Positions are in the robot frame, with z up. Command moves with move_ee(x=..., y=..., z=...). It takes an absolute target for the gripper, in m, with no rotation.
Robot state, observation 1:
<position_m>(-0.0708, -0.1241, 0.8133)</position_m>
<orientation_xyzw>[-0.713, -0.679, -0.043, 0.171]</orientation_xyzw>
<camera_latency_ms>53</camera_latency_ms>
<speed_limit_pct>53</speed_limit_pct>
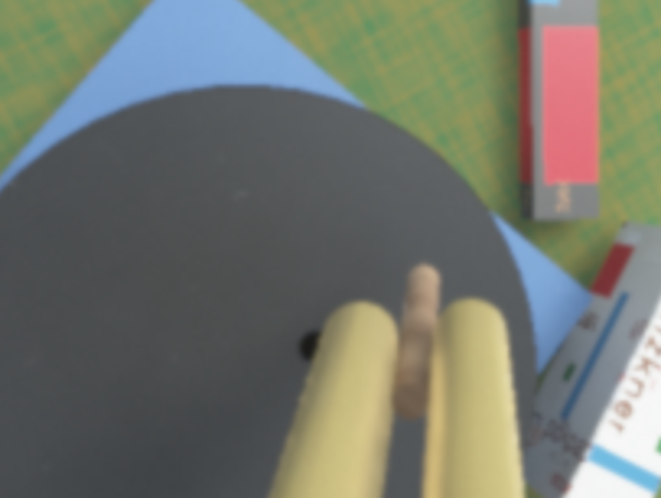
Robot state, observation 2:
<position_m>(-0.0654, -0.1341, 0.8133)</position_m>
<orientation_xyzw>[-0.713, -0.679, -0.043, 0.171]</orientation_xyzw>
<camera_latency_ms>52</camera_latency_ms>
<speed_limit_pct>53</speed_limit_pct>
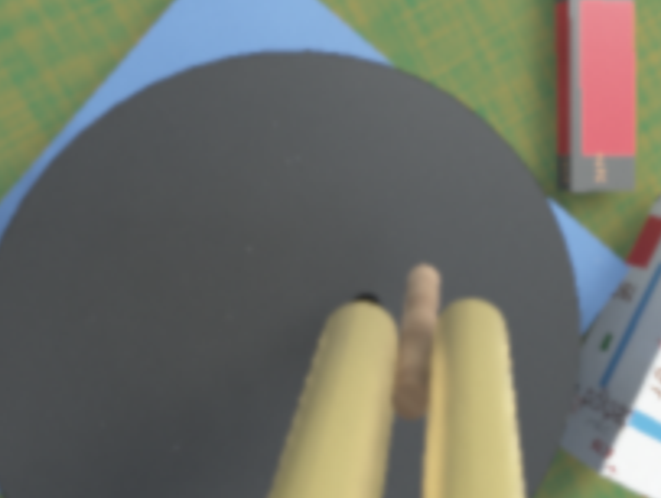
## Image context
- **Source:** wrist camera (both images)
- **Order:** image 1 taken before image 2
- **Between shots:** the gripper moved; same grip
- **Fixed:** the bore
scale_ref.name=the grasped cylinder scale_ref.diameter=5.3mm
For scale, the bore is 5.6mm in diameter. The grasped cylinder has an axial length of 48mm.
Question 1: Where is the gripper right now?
(-0.0654, -0.1341, 0.8133)

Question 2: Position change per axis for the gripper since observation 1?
(0.0054, -0.0100, 0.0000)
